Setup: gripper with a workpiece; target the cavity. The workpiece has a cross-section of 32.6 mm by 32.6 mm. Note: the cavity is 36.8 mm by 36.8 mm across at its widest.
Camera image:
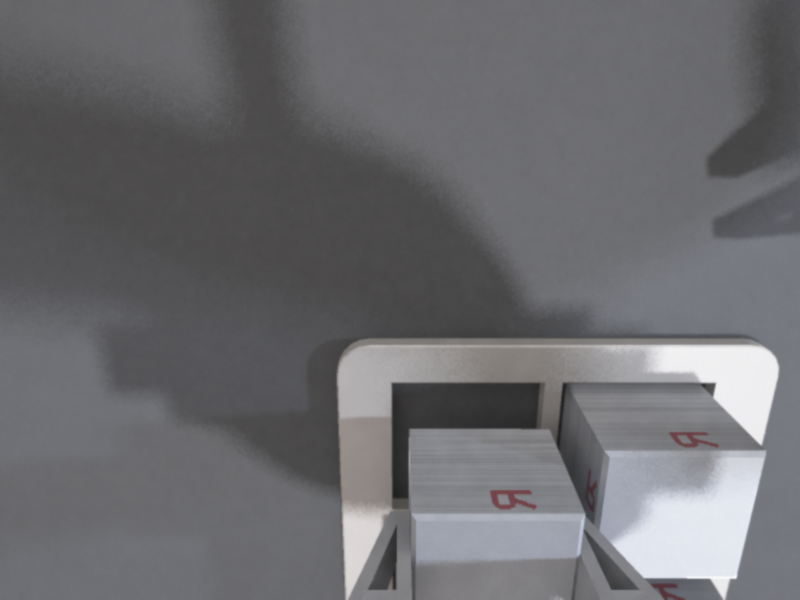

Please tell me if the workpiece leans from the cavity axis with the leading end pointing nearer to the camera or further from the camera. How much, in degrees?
Nearer, 0.2°
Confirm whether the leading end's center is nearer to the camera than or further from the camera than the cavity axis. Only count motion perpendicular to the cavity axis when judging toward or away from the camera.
Further
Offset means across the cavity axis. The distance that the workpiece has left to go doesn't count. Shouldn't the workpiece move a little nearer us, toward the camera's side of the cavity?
Yes
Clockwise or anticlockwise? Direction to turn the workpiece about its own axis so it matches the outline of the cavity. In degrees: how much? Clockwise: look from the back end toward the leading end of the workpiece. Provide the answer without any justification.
0.0°
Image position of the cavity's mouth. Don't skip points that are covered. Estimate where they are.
[465, 448]
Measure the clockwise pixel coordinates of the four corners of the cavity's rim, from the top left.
[391, 382], [545, 382], [533, 509], [391, 509]
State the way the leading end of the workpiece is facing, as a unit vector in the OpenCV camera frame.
[0.00, -0.34, 0.94]
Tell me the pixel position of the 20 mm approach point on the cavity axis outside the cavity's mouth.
[474, 501]
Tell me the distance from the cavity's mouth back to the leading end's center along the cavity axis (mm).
6.0 mm
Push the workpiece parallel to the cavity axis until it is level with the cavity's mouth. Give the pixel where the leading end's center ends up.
[472, 470]
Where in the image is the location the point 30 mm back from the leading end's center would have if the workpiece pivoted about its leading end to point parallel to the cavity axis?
[494, 581]
